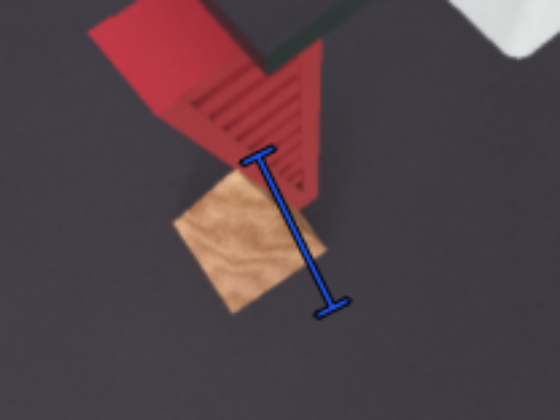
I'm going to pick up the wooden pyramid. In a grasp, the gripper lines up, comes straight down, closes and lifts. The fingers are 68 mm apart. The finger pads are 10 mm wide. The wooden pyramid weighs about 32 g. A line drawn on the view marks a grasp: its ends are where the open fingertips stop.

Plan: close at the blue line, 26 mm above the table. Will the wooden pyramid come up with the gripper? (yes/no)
yes
